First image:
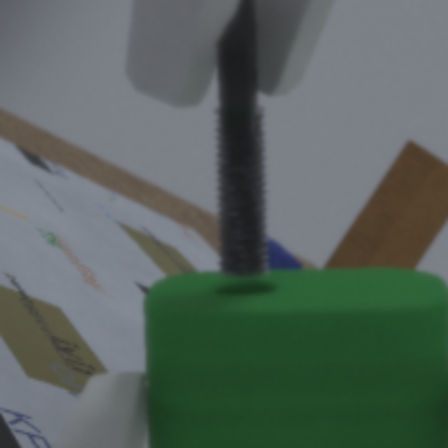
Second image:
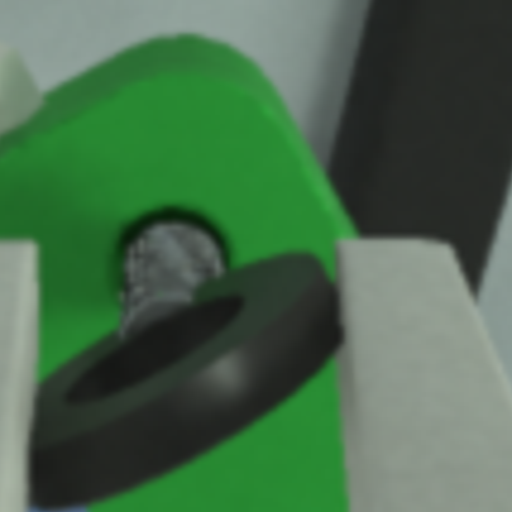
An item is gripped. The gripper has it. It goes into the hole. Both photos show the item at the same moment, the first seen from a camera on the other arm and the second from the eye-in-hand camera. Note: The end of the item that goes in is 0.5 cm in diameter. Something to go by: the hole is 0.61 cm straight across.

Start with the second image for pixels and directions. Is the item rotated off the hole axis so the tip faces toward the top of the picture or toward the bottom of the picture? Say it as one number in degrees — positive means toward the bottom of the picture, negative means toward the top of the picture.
0.0
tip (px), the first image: (243, 273)
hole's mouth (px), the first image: (244, 287)
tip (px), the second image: (173, 270)
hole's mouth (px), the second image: (171, 266)
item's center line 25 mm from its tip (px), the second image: (171, 404)
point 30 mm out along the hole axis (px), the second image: (168, 433)
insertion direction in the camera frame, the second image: [0.01, -0.05, 1.00]
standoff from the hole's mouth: 1.4 mm
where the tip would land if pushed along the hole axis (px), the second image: (173, 264)
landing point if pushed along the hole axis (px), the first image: (243, 287)
